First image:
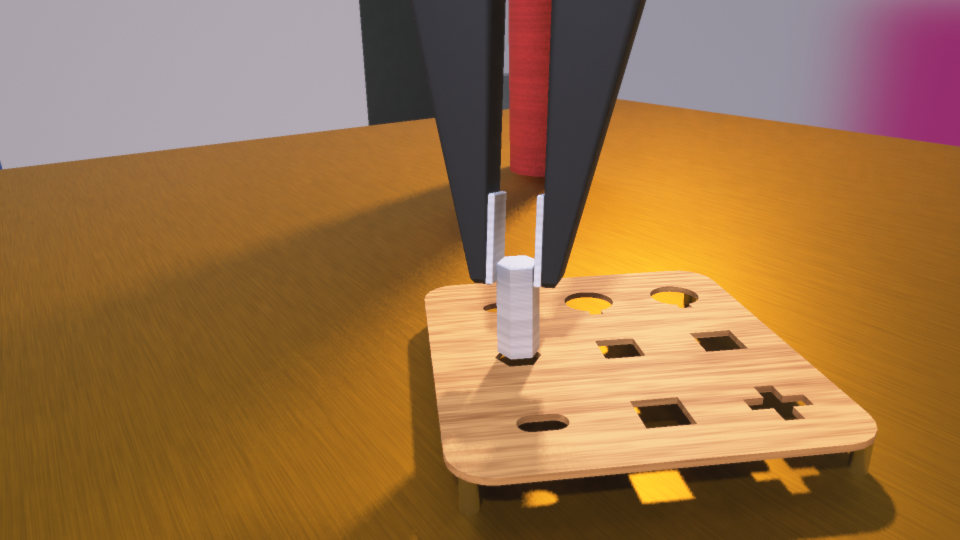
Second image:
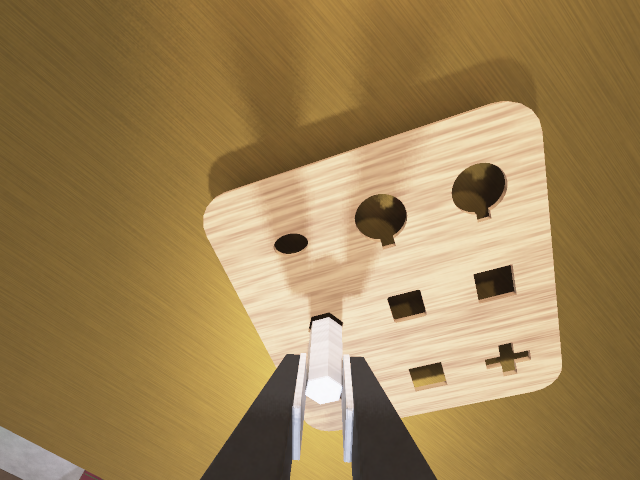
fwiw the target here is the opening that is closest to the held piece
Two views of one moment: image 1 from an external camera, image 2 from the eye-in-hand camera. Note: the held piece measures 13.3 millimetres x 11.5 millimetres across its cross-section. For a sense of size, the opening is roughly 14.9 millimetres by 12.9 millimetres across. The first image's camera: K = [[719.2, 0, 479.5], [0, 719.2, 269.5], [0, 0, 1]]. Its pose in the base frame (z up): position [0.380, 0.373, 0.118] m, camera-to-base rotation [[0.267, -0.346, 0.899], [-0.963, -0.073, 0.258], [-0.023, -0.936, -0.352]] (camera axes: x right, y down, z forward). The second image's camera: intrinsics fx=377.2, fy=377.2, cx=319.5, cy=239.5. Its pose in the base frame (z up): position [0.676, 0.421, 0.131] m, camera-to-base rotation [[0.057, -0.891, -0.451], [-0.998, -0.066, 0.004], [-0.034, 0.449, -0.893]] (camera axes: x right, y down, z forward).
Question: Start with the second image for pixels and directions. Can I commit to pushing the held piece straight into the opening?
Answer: Yes. It's lined up and straight, so slide it straight in.
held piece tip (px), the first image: (518, 350)
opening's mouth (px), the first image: (518, 356)
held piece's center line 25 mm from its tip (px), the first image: (518, 276)
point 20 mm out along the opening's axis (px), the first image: (518, 297)
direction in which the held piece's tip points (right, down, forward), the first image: [0.02, 0.94, 0.35]
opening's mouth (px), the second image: (325, 327)
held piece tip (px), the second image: (325, 329)
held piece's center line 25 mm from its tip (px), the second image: (324, 379)
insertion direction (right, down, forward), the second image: [0.03, -0.45, 0.89]
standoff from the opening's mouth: 1.8 mm
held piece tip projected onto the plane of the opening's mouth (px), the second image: (325, 326)
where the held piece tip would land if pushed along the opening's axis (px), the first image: (518, 355)
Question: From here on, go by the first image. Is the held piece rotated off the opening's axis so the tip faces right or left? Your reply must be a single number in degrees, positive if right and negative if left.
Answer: 0
